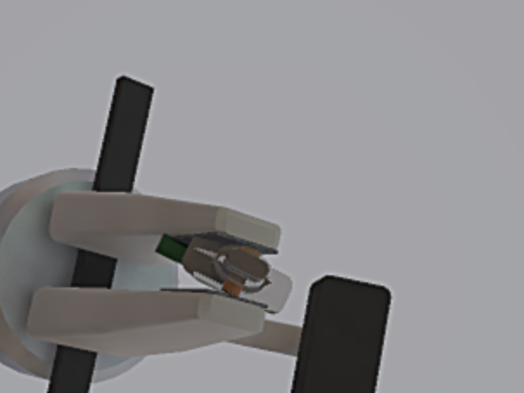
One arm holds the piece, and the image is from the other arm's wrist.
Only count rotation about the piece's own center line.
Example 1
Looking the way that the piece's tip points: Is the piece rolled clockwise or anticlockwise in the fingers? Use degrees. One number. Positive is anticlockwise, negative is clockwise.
+15

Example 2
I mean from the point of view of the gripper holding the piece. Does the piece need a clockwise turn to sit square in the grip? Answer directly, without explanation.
yes

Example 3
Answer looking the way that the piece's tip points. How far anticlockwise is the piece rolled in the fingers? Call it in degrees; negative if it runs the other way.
+15

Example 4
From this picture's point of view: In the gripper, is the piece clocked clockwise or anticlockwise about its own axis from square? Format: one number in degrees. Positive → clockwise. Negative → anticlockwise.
+15

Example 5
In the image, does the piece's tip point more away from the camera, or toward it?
toward
